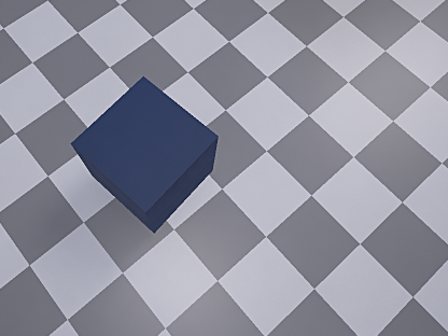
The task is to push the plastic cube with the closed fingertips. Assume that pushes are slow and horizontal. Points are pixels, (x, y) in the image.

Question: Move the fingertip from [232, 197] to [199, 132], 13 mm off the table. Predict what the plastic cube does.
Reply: It slides, and turns counterclockwise by about 45° (seen from above).
